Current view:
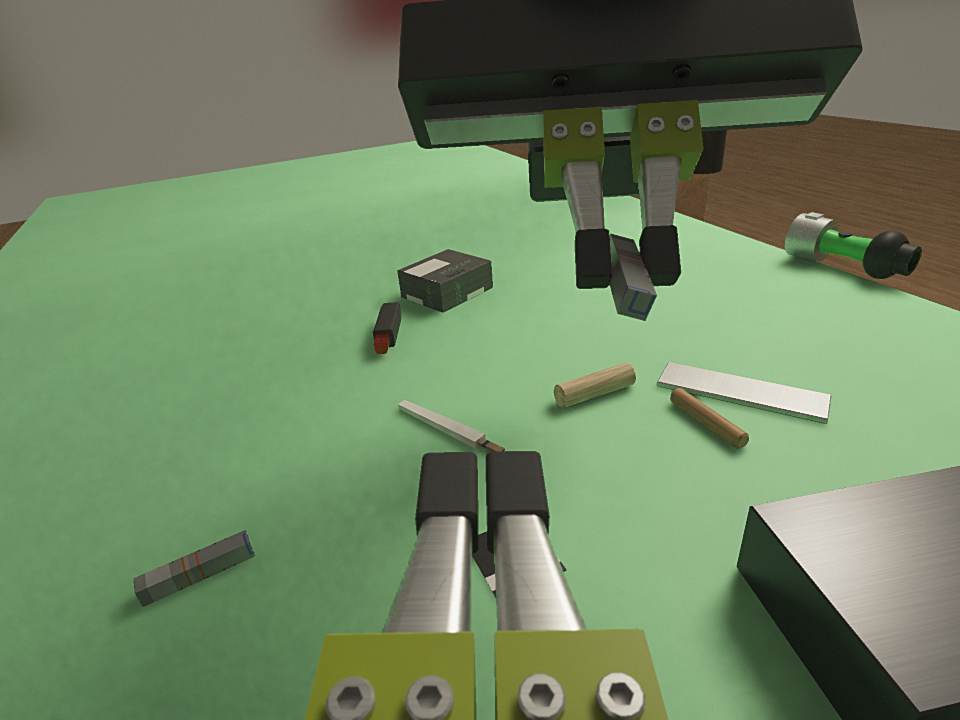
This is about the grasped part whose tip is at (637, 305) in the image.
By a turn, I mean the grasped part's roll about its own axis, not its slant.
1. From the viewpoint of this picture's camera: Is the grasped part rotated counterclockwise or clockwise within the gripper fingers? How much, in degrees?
clockwise, 18 degrees
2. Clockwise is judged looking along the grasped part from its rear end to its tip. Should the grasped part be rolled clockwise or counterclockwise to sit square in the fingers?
clockwise
